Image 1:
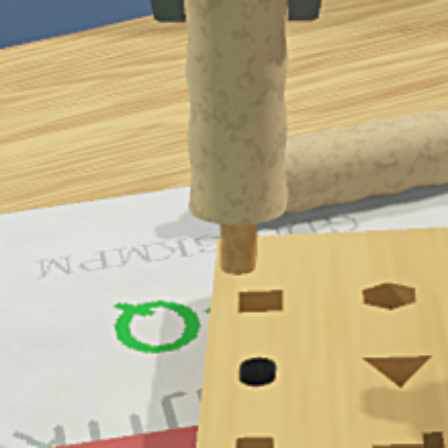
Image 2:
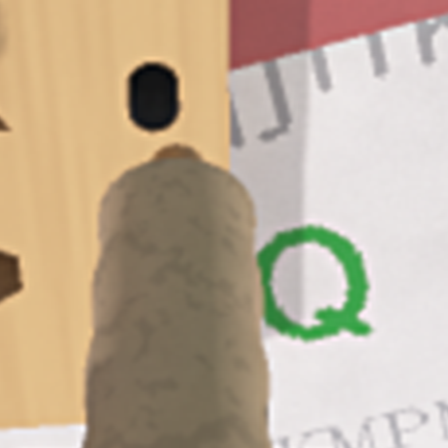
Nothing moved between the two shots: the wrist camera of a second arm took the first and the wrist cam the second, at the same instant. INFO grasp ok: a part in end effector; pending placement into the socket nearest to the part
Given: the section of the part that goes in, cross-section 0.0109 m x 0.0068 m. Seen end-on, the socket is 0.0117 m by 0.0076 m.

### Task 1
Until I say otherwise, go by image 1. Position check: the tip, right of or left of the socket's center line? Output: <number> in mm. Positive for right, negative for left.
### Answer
-2.1
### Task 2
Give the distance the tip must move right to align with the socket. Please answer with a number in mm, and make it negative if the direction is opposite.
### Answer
2.1
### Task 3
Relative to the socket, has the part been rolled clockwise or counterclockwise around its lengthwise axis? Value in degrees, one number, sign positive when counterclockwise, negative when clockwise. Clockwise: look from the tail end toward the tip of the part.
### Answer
-2.1
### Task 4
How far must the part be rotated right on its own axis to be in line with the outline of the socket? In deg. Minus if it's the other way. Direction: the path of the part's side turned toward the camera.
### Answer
2.1
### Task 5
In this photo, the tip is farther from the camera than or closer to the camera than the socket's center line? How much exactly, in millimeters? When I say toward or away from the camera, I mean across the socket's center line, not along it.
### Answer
2.0 mm closer
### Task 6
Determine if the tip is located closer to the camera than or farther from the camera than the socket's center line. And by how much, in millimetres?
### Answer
2.0 mm closer
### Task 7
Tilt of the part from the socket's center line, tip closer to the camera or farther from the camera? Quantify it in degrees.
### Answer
2.2° closer
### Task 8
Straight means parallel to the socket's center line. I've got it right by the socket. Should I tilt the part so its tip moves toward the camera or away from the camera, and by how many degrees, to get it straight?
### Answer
Tip away from the camera, 2.2°
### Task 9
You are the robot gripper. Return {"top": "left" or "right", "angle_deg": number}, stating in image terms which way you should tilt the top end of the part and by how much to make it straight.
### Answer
{"top": "left", "angle_deg": 3.5}
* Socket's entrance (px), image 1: [257, 371]
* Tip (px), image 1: [238, 263]
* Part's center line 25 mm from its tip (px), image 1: [237, 139]
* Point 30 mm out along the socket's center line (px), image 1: [247, 236]
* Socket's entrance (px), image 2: [153, 97]
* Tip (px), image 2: [176, 178]
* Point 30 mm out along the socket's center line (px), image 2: [163, 213]
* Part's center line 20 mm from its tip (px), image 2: [176, 279]
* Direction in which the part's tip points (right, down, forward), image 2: [0.00, -0.57, 0.82]
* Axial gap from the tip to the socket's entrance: 25.4 mm
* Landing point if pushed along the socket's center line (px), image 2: [166, 83]
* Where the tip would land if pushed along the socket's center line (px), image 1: [247, 377]
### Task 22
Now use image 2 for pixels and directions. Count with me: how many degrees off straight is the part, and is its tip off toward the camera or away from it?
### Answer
2.2 degrees, toward the camera.
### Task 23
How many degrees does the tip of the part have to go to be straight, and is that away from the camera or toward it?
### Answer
2.2°, away from the camera
